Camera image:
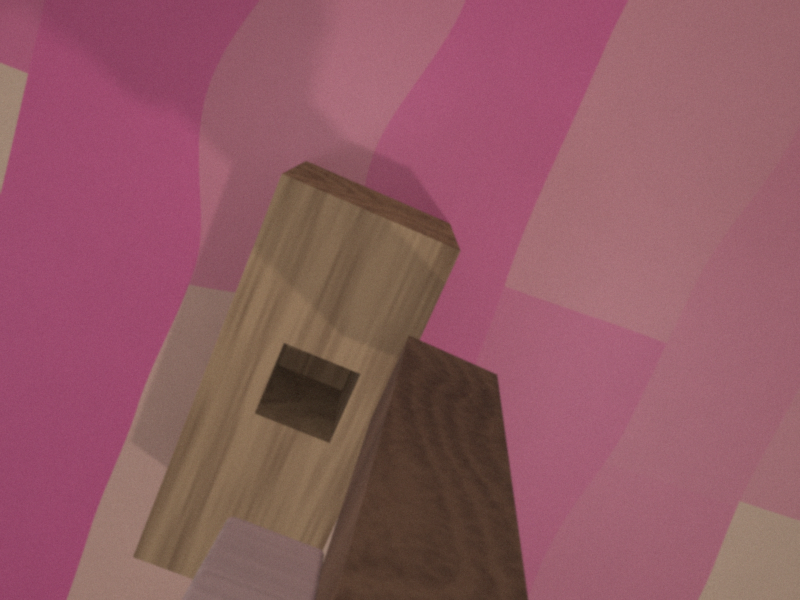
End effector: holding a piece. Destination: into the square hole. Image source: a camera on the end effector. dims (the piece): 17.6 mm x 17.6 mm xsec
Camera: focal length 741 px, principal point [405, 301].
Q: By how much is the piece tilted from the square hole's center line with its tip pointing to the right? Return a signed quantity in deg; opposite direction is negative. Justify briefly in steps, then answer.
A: Tip at [433, 395]
50 mm back along its center line: [416, 538]
If it were straight, that would be at [448, 552]
The difference has a component of 34.1 px to the left
At about 8.36 px/mm, that's 34.1 / 8.36 = 4.1 mm
Its rear end leans asin(4.1 / 50) = 5° that way, so its tip points to the right
So: +5

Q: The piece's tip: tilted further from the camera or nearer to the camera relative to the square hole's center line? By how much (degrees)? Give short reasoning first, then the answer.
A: If it were straight, the piece would be seen about 22° from end-on
It's seen about 20° from end-on
Its rear end leans 22 - 20 = 2° nearer to the camera, so its tip points further from the camera
So: 2 deg further

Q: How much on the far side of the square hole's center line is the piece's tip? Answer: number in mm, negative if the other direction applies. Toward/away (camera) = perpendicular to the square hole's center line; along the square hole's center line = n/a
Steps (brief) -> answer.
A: Tip at [433, 395], square hole at [307, 393]
Gap along the axis ≈ 24.4 mm
Pushed straight in, it lands at [429, 353]
Its miss has a component of 57.0 px nearer to the camera
Scale that way ≈ 4.32 px/mm
Offset = 57.0 / 4.32 = 13.2 mm
So: -13.2

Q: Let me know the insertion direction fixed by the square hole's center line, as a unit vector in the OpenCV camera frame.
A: [0.00, -0.25, 0.97]

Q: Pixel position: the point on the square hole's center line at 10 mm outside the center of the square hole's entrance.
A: [301, 411]

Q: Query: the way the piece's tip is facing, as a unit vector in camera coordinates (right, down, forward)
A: [0.08, -0.22, 0.97]

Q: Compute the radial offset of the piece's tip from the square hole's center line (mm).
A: 28.4

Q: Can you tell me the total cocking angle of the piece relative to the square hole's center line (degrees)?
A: 5
